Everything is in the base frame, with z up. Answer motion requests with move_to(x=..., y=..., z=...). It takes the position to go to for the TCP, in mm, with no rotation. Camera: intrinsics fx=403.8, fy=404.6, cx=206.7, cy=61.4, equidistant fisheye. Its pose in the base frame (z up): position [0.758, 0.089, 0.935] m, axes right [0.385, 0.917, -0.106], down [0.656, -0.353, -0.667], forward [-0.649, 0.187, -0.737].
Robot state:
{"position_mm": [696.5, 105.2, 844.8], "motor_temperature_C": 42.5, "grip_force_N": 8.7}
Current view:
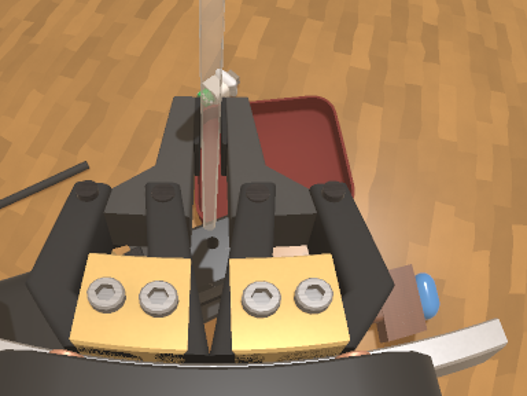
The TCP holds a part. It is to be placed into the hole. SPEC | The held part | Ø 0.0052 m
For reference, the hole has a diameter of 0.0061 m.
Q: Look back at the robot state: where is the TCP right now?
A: [696.5, 105.2, 844.8]
